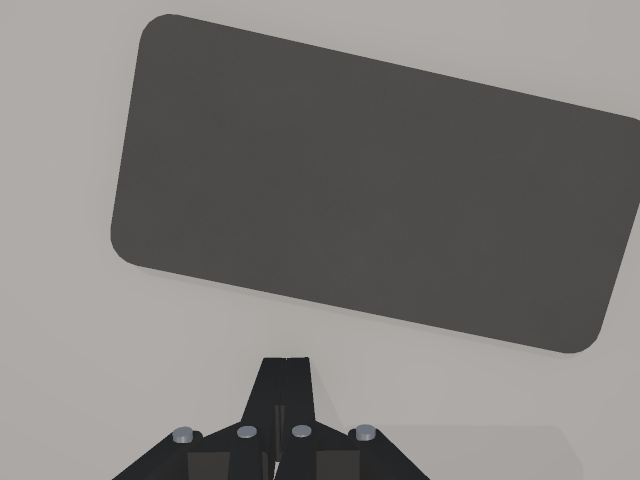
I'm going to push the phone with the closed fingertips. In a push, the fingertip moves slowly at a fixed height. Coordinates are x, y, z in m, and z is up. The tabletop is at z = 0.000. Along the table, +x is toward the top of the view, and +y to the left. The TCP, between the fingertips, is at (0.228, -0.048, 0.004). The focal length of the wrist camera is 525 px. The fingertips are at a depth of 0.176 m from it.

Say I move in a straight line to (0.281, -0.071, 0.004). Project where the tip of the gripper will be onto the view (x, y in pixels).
(358, 224)

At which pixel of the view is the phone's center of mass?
(378, 191)

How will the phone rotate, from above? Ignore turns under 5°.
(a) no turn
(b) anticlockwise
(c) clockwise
a

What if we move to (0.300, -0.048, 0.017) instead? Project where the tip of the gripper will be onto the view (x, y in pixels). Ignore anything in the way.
(281, 163)
